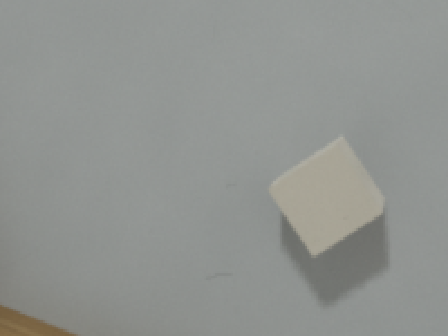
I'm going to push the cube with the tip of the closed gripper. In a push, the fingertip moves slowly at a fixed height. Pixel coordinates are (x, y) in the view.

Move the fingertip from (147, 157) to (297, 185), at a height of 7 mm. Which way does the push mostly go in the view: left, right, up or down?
right

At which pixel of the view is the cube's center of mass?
(328, 194)

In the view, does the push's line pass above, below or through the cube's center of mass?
Through it

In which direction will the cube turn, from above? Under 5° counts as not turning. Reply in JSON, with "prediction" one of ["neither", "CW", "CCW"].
{"prediction": "neither"}
